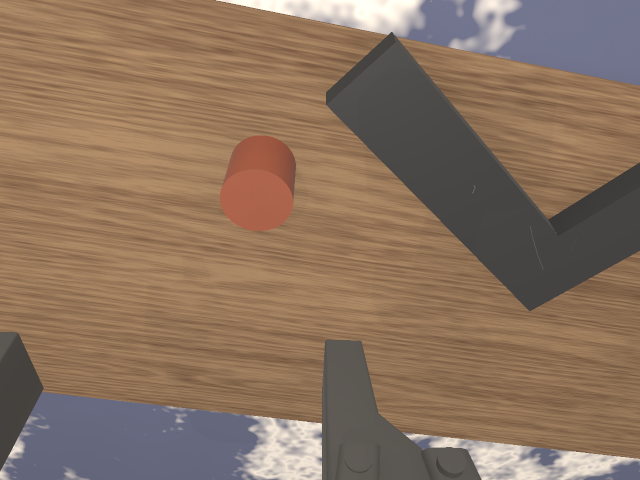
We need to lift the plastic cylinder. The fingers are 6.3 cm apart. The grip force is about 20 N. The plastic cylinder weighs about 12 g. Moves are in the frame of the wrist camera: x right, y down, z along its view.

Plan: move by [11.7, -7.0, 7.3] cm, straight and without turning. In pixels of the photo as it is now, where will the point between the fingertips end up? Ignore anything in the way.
[560, 122]

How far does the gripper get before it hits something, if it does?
About 14.3 cm
